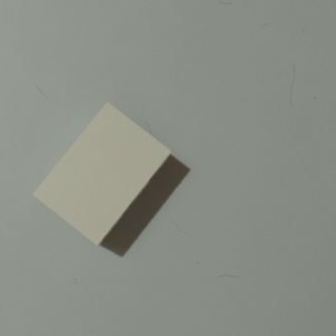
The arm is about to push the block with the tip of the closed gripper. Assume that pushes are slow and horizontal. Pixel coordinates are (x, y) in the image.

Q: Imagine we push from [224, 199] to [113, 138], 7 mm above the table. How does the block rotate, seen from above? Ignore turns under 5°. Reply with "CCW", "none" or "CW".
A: CCW
